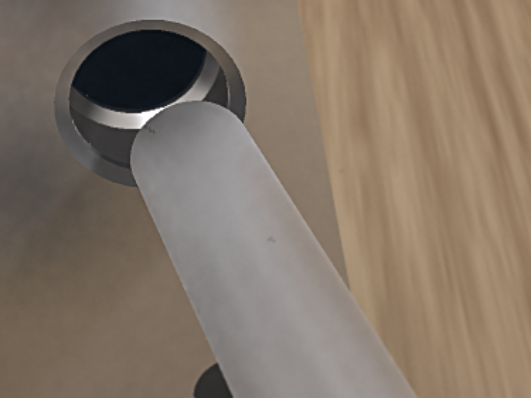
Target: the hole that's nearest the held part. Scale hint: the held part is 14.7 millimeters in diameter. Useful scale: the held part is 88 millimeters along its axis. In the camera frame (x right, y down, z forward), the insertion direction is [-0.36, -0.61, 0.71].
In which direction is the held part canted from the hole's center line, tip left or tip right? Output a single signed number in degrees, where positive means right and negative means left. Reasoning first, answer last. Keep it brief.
Tip at (191, 156)
30 mm back along its center line: (266, 294)
If it were straight, that would be at (244, 303)
The difference has a component of 24.1 px right
At about 9.87 px/mm, that's 24.1 / 9.87 = 2.4 mm
Its back end leans asin(2.4 / 30) = 5° that way, so its tip points left
Final answer: -5
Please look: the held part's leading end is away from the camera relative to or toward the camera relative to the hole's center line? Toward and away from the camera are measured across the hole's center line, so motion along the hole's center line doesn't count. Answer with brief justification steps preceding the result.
Tip at (191, 156), hole at (153, 108)
Gap along the axis ≈ 3.0 mm
Pushed straight in, it lands at (187, 143)
Its miss has a component of 43.8 px away from the camera
Scale that way ≈ 7.33 px/mm
Offset = 43.8 / 7.33 = 6.0 mm
Final answer: away
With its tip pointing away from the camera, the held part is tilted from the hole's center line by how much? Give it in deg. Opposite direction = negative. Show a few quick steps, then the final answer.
Tip at (191, 156)
30 mm back along its center line: (266, 294)
If it were straight, that would be at (244, 303)
The difference has a component of 1.0 px toward the camera
At about 7.54 px/mm, that's 1.0 / 7.54 = 0.1 mm
Its back end leans asin(0.1 / 30) = 0° that way
Final answer: 0
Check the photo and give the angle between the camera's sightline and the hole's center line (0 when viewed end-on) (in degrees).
29°
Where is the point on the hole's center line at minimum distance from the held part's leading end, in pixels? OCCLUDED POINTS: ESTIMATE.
(157, 120)
